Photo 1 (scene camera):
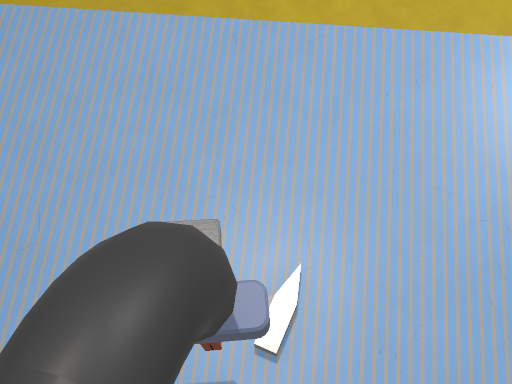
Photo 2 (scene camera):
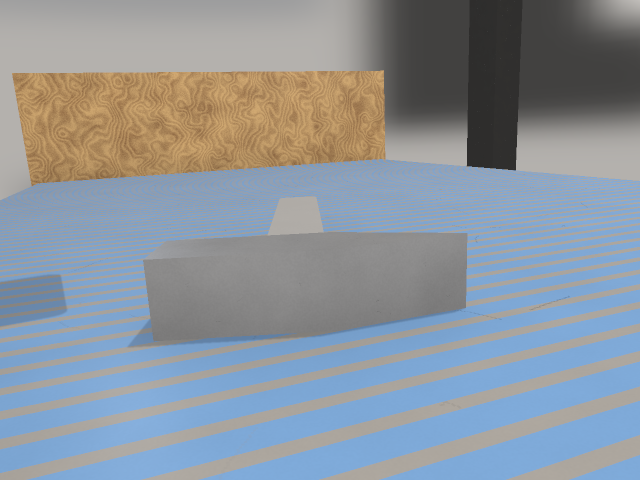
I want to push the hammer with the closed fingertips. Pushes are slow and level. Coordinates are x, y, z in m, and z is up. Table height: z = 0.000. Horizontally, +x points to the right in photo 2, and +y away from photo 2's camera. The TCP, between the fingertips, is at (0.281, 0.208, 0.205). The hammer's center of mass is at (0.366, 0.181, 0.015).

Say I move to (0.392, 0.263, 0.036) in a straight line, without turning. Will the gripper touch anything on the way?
No.
